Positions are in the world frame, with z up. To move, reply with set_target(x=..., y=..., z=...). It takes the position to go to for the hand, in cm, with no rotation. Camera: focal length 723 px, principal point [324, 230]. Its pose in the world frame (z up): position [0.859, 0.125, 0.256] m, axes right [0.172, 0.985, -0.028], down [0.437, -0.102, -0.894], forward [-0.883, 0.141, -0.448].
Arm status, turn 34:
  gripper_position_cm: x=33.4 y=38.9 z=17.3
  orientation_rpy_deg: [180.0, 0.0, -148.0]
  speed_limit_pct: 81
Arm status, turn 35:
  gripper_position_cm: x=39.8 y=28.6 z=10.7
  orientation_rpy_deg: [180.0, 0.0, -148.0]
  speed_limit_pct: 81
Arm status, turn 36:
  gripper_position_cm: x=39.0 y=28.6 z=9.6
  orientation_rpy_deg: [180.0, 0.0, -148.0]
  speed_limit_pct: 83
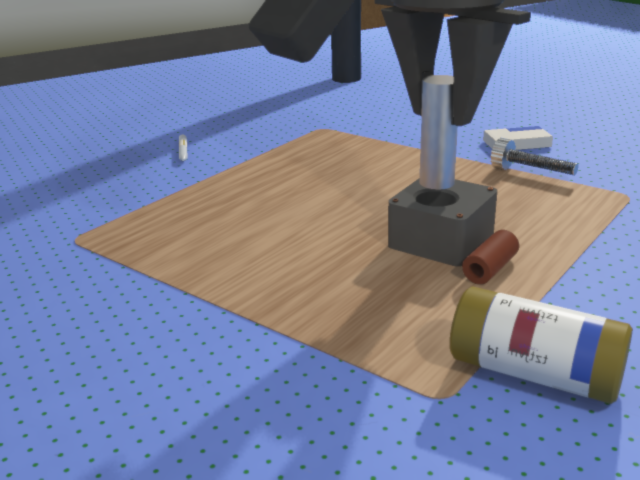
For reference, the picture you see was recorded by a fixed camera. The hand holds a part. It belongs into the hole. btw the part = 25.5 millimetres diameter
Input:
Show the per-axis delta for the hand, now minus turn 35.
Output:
x=-0.8 y=0.0 z=-1.1
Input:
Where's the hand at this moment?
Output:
x=39.0 y=28.6 z=9.6
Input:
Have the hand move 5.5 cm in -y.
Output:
set_target(x=39.0, y=23.1, z=9.6)
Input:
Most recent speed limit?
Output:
83%
